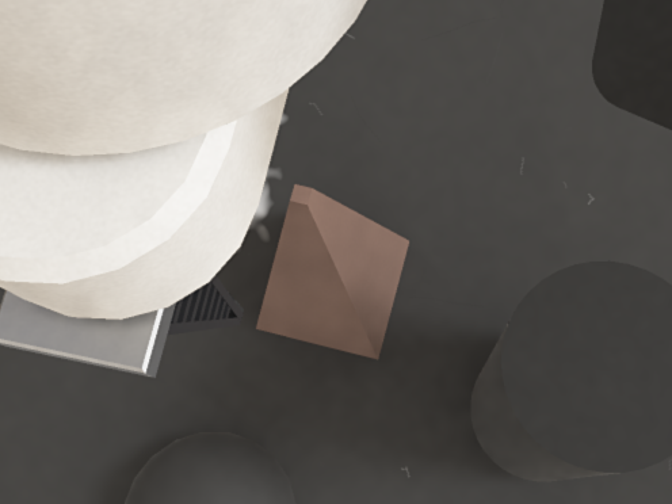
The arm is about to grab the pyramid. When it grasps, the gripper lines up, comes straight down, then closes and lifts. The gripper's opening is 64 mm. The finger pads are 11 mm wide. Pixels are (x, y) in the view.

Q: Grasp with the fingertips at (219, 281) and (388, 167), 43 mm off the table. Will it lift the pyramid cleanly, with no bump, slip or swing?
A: No
